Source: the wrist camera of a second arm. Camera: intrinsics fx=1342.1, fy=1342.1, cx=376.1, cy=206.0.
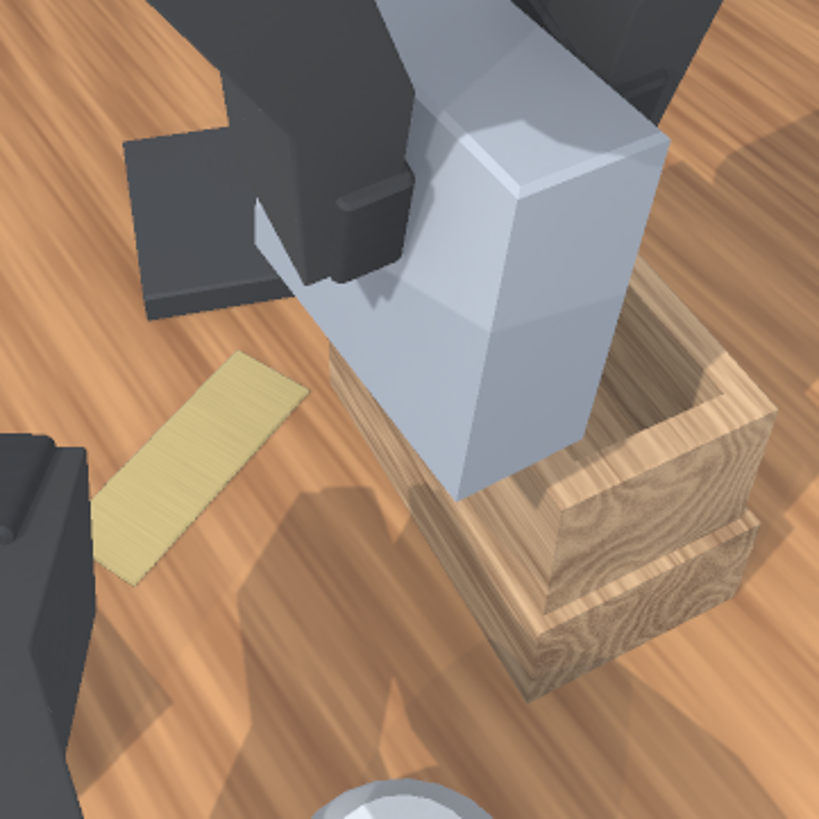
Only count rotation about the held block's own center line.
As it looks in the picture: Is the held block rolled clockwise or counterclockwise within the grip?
Counterclockwise

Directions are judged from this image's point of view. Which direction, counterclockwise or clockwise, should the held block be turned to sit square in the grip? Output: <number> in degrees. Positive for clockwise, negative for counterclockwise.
+5

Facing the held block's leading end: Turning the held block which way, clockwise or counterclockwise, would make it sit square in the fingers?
Counterclockwise
